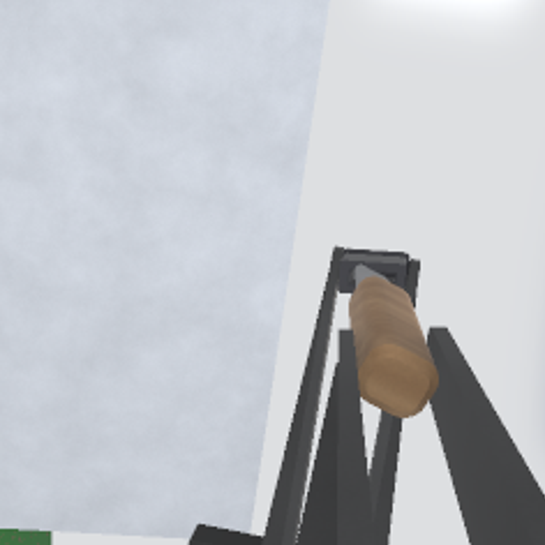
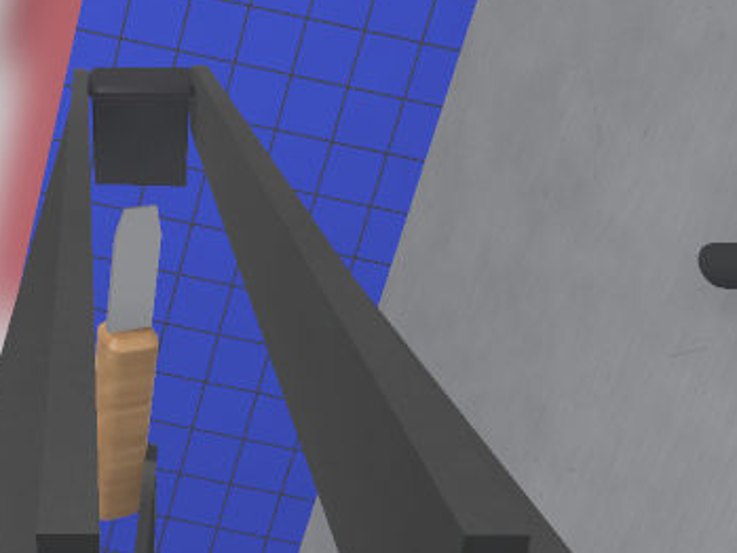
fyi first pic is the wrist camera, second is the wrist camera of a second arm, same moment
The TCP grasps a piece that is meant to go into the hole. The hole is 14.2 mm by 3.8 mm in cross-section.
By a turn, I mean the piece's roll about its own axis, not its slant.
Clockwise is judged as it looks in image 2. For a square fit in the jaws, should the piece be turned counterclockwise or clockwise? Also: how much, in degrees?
30° clockwise
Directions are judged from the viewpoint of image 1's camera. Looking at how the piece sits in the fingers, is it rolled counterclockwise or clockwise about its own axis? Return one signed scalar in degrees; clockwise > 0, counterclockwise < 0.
30
